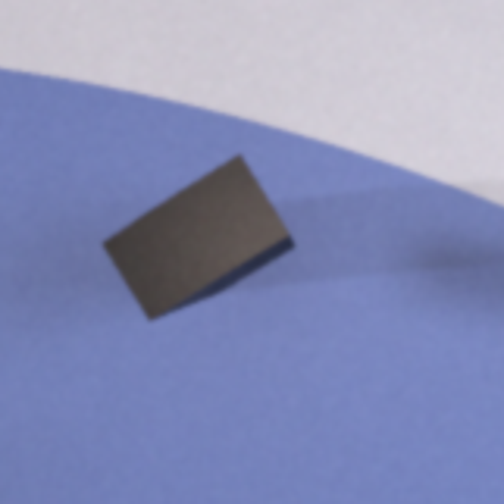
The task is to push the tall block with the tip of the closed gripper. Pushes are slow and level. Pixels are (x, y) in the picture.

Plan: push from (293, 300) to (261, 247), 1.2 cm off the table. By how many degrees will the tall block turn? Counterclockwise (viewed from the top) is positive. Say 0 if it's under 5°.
20
